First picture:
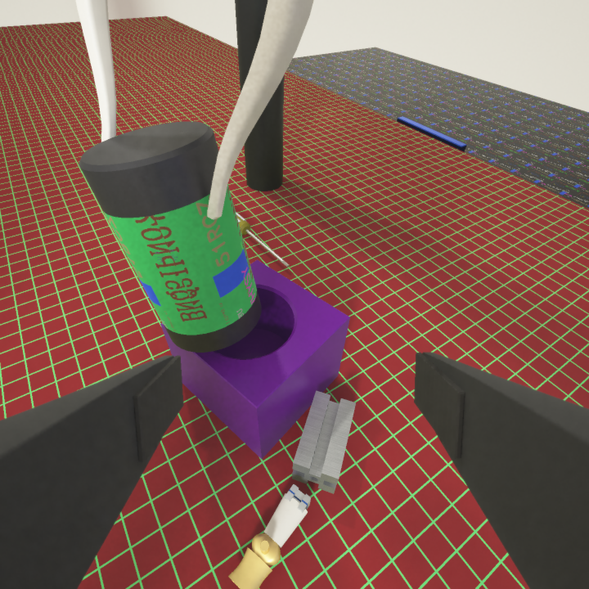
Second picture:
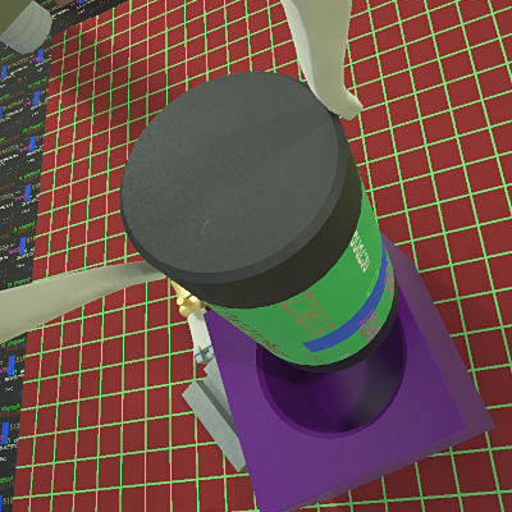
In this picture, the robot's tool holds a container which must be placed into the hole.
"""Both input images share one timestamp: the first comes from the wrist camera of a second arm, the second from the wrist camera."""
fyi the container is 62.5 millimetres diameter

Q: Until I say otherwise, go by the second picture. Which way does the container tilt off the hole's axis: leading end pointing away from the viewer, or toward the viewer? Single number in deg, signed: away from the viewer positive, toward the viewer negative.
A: 7

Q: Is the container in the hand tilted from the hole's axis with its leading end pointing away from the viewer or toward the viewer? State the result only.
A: Away

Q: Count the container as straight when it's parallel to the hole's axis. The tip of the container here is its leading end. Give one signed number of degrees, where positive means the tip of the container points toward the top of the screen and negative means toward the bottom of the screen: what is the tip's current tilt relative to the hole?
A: -9

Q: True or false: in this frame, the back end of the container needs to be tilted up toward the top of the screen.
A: False

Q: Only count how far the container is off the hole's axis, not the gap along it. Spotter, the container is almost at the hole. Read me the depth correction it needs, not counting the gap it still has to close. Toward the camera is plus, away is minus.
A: +5.5 mm

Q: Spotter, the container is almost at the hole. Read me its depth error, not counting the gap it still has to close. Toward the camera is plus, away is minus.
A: -5.5 mm
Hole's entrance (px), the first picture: (247, 318)
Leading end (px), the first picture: (216, 318)
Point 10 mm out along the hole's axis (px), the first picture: (246, 308)
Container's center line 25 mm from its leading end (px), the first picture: (204, 289)
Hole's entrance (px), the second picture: (327, 351)
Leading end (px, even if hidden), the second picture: (325, 298)
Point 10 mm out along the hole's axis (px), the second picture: (318, 348)
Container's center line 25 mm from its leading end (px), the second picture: (311, 279)
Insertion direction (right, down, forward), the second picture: [0.41, 0.32, 0.86]
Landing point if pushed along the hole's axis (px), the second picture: (332, 301)
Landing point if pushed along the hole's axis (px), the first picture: (217, 325)
